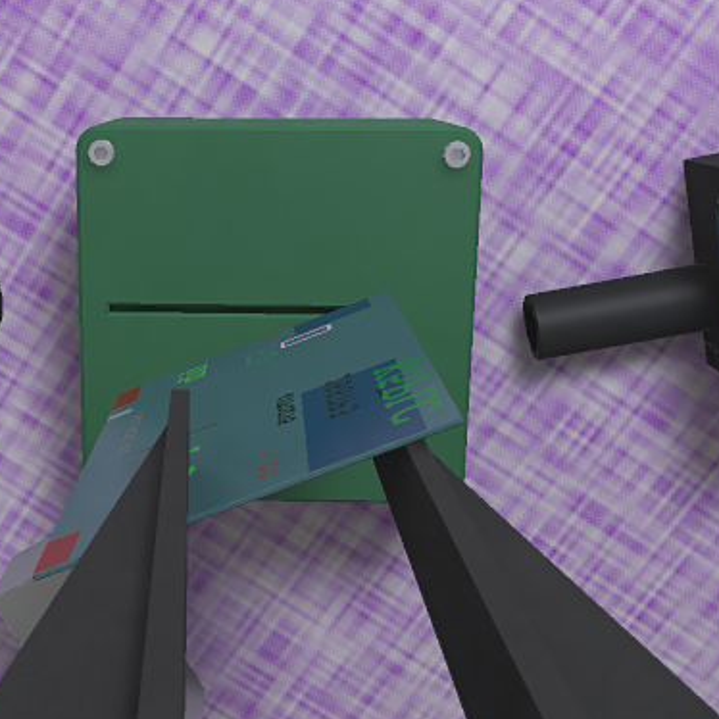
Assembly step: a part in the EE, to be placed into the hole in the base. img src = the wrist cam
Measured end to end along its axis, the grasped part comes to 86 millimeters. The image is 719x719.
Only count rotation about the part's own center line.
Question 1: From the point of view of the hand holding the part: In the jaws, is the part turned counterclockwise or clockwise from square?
counterclockwise
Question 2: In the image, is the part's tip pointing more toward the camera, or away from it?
away
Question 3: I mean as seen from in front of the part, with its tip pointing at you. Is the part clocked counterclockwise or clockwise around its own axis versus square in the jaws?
clockwise
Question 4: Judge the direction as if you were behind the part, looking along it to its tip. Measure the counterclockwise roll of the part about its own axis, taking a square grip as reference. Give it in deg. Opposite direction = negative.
22
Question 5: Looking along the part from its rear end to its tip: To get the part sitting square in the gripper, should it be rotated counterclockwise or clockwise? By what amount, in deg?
22° clockwise
